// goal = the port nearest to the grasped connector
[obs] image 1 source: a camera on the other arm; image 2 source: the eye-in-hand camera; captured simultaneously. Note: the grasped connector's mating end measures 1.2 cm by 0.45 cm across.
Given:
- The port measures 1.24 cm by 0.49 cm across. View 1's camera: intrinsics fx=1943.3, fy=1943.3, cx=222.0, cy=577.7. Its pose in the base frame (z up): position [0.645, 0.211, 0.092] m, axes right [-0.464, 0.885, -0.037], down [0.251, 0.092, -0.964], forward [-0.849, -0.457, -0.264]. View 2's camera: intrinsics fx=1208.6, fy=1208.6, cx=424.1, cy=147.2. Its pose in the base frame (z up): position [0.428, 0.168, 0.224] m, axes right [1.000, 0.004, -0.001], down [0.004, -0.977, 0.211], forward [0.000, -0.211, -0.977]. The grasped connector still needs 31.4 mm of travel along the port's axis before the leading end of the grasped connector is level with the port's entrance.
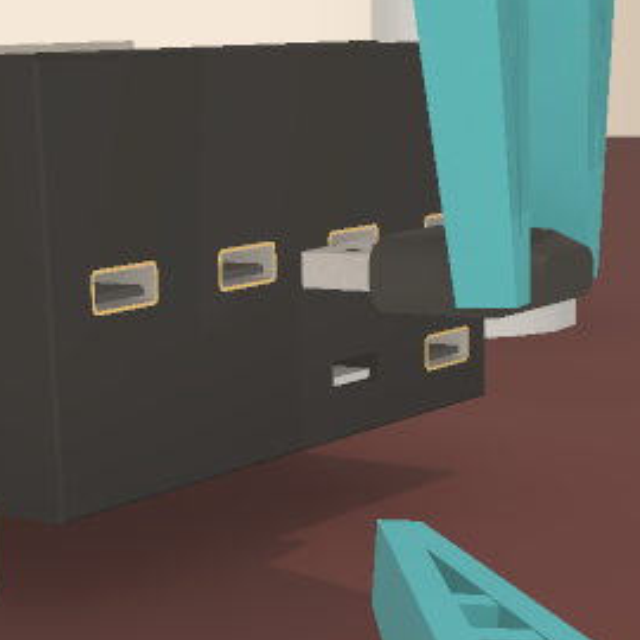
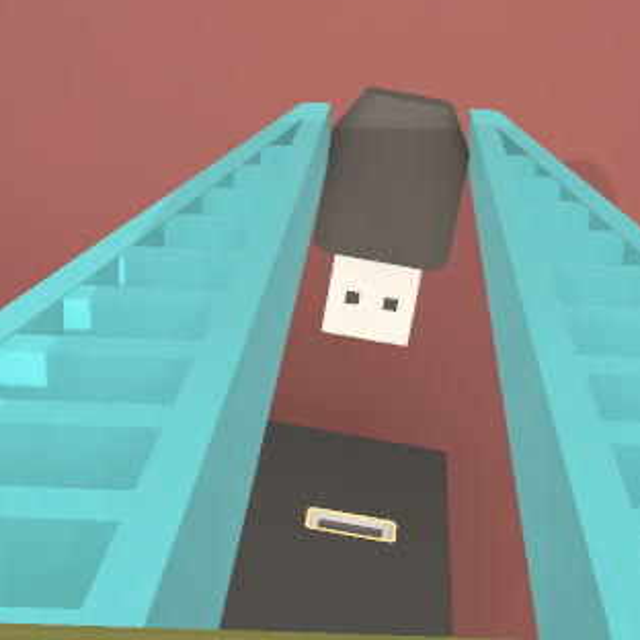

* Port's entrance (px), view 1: (125, 287)
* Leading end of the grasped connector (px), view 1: (328, 263)
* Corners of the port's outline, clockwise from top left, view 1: (93, 274), (153, 264), (155, 300), (95, 312)
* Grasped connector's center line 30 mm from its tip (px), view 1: (538, 273)
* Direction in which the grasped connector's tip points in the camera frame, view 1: [-0.78, -0.14, 0.61]
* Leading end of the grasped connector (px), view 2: (364, 333)
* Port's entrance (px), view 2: (351, 524)
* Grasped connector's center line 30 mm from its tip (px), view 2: (404, 126)
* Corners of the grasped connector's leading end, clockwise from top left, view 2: (323, 320), (406, 335), (406, 347), (321, 332)
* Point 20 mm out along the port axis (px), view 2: (375, 401)
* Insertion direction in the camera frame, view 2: [-0.19, 0.96, 0.21]
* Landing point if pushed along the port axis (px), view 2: (326, 535)
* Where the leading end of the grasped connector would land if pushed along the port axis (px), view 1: (140, 255)
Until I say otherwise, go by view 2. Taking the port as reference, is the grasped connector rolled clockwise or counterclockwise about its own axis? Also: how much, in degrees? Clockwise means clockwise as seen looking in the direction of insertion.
Counterclockwise, 1 degree
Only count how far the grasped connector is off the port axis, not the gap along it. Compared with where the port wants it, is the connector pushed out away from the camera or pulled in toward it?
Pulled in
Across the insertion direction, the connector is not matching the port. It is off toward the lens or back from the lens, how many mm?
Toward the lens, 4 mm.
